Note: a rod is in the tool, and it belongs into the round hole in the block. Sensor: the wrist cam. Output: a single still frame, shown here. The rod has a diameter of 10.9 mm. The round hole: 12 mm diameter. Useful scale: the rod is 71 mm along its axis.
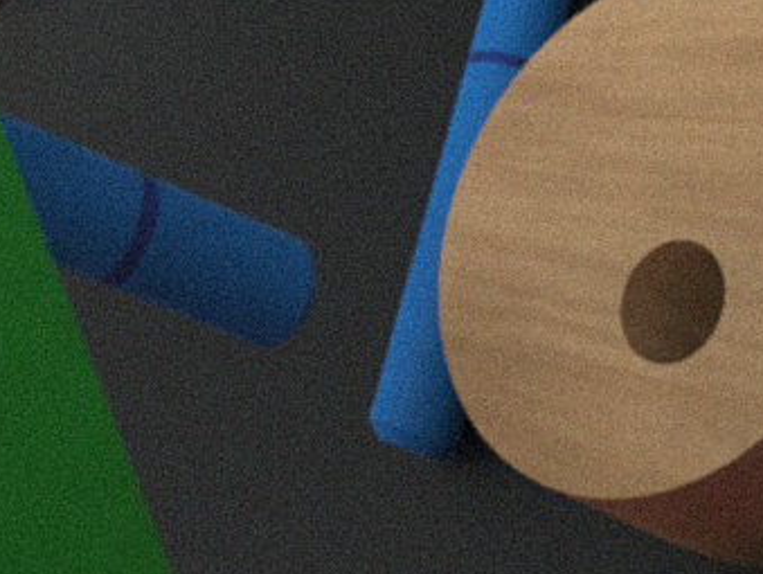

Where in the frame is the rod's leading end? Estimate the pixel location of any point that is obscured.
[295, 298]

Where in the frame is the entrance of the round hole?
[670, 300]

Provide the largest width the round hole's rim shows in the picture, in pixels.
128

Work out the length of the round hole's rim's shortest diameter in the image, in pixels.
100

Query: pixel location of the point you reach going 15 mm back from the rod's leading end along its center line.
[163, 244]

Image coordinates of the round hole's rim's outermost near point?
[719, 320]

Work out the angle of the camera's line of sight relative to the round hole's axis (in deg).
47

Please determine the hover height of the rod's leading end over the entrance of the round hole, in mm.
27

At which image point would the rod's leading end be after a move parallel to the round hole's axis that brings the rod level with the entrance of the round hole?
[507, 397]

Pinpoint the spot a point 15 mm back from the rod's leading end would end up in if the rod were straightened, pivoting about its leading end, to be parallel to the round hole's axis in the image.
[167, 239]

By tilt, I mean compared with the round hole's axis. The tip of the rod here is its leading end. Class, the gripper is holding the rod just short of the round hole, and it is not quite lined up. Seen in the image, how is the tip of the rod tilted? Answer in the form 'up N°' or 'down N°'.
up 2°

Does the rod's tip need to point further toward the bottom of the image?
Yes

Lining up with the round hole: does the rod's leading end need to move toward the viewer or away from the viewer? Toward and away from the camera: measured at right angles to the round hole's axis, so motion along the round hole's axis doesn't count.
toward

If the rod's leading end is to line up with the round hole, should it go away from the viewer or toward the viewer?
toward

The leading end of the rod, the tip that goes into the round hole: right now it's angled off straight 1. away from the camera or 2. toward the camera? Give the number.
2

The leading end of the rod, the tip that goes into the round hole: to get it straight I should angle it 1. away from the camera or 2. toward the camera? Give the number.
1

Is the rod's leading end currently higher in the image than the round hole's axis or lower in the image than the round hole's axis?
lower

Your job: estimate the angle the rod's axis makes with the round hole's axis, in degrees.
3
